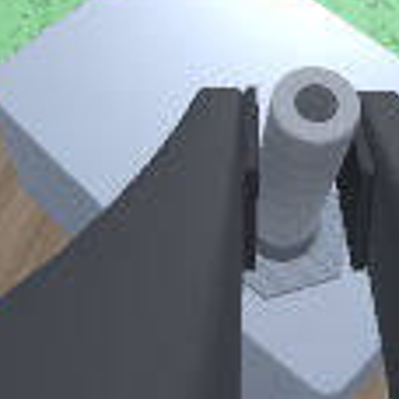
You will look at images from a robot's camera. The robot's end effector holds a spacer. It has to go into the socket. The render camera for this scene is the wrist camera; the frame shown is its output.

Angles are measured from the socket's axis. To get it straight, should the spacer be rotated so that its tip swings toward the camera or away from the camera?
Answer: Toward the camera
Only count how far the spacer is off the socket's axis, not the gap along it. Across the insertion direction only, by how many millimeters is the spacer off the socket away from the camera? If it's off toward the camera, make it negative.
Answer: -0.9 mm
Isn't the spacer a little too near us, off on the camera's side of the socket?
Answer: Yes
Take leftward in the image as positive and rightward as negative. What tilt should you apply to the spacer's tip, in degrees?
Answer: -4°
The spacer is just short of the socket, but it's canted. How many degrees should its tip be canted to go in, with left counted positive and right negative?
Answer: -4°
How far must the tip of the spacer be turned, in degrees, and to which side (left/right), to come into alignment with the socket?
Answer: 4 degrees, right
